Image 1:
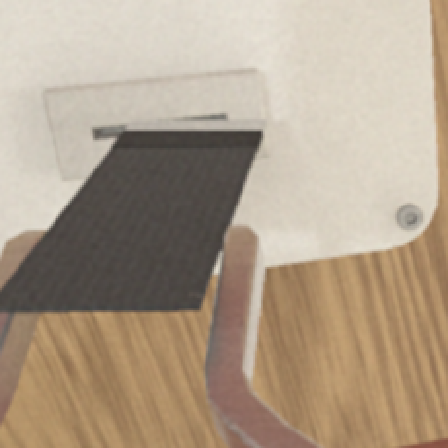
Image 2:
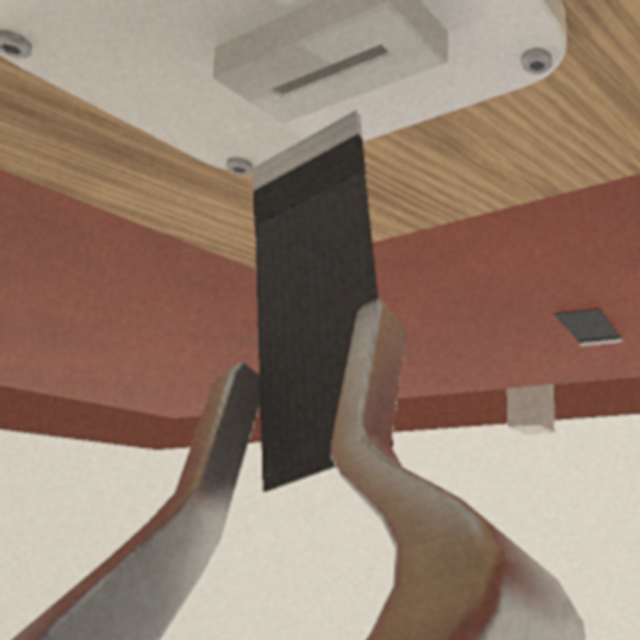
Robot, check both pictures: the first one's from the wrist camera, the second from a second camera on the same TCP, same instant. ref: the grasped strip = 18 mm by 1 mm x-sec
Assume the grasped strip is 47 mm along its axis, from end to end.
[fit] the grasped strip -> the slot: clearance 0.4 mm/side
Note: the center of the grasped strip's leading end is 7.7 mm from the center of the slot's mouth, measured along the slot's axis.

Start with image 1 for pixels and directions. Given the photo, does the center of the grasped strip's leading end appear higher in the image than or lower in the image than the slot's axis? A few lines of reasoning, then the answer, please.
Tip at (199, 123), slot at (160, 127)
Gap along the axis ≈ 7.7 mm
Pushed straight in, it lands at (198, 112)
Its miss has a component of 12.9 px toward the top of the picture
Scale that way ≈ 7.13 px/mm
Offset = 12.9 / 7.13 = 1.8 mm
Final answer: Higher
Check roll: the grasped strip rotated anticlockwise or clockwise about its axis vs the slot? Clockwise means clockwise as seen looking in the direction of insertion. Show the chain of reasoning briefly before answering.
Across its tip, its midline runs from (132, 123) to (266, 122)
Matched to the slot, that would run from (132, 126) to (266, 119)
So it's rolled about 3° clockwise
Final answer: Clockwise
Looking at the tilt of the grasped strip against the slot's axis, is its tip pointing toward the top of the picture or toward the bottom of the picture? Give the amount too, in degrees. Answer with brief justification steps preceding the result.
Tip at (199, 123)
30 mm back along its center line: (144, 220)
If it were straight, that would be at (206, 179)
The difference has a component of 39.7 px toward the bottom of the picture
At about 9.49 px/mm, that's 39.7 / 9.49 = 4.2 mm
Its back end leans asin(4.2 / 30) = 8° that way, so its tip points toward the top of the picture
Final answer: 8° up
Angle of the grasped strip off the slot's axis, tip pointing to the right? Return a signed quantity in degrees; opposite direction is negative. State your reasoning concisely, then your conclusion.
Tip at (199, 123)
30 mm back along its center line: (144, 220)
If it were straight, that would be at (206, 179)
The difference has a component of 67.0 px to the left
At about 10.06 px/mm, that's 67.0 / 10.06 = 6.7 mm
Its back end leans asin(6.7 / 30) = 13° that way, so its tip points to the right
Final answer: 13
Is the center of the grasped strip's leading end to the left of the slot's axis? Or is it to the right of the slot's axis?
Right
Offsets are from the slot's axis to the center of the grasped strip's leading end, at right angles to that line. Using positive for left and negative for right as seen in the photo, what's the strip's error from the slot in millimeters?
-5.4 mm
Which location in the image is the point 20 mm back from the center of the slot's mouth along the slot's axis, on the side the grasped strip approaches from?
(157, 159)
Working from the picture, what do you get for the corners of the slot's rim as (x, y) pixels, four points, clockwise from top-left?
(90, 128), (226, 114), (228, 126), (93, 140)
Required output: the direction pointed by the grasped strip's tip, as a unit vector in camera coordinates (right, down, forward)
[-0.02, -0.53, 0.85]
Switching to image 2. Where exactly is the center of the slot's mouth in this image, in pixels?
(329, 72)
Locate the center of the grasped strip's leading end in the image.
(304, 142)
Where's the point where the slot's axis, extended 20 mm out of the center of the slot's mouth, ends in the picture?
(325, 213)
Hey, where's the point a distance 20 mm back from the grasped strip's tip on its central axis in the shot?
(312, 264)
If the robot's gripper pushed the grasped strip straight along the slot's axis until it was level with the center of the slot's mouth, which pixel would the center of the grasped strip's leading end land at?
(306, 90)
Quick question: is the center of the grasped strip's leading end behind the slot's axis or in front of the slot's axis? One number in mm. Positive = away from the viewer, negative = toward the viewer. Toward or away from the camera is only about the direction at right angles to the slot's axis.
4.9
